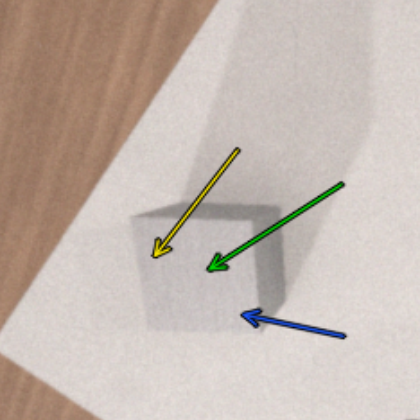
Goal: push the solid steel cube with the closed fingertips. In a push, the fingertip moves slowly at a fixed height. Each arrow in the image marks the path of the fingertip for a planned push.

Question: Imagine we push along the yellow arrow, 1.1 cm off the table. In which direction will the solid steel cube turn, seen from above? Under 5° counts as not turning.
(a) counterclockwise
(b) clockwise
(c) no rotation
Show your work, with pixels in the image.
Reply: The push goes from (237, 150) to (155, 255).
In the image, it goes mostly down.
The center of mass is at (218, 264). Projected to the push's height, it's at (228, 257).
The push's line passes left of the center of mass.
Pushing down, left of the center of mass, turns it counterclockwise.
Answer: a
